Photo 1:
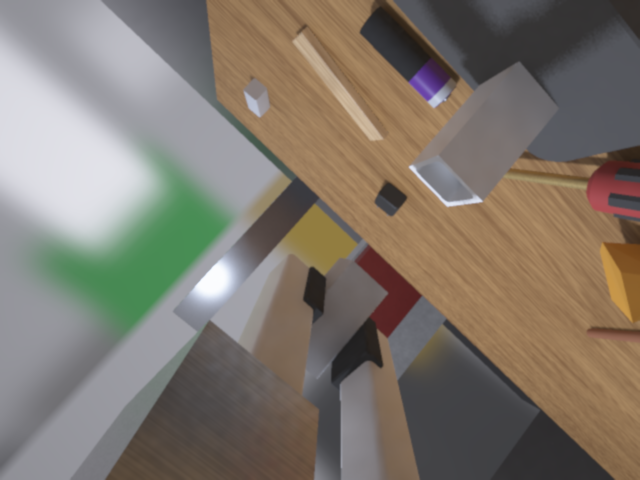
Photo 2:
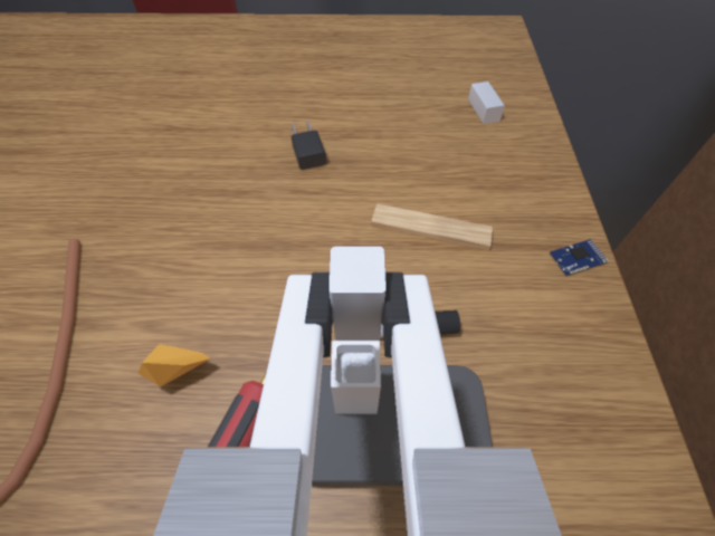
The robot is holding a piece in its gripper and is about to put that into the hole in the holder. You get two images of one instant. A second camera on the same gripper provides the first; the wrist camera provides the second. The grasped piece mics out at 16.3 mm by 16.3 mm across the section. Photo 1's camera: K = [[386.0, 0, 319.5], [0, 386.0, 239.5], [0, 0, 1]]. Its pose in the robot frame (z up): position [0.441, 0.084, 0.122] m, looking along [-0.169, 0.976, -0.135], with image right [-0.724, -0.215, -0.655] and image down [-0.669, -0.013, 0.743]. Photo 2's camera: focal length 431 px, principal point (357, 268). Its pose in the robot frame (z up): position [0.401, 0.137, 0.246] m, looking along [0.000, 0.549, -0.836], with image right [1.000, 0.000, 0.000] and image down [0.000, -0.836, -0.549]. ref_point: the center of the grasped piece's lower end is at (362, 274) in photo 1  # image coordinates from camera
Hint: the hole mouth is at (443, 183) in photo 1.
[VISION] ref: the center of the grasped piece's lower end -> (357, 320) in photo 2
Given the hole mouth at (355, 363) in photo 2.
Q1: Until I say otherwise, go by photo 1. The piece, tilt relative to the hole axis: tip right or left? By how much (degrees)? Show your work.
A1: Tip at (362, 274)
20 mm back along its center line: (323, 320)
If it were straight, that would be at (323, 320)
The difference has a component of 0.2 px right
At about 3.08 px/mm, that's 0.2 / 3.08 = 0.1 mm
Its back end leans asin(0.1 / 20) = 0° that way
Answer: 0°
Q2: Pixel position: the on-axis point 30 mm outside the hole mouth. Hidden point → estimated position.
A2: (389, 246)
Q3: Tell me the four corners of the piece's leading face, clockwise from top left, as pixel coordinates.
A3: (338, 257), (352, 260), (389, 294), (371, 287)
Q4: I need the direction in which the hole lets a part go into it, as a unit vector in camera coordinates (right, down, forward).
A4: [0.66, -0.74, 0.13]
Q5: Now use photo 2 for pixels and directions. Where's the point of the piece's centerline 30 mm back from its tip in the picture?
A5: (357, 277)
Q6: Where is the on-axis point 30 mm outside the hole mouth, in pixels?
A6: (355, 335)
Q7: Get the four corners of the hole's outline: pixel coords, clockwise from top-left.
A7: (336, 344), (375, 344), (376, 382), (335, 382)
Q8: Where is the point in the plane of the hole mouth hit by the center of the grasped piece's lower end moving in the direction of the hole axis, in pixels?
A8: (357, 363)
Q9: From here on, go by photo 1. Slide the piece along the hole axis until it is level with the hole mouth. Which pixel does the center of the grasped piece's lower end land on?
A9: (441, 181)
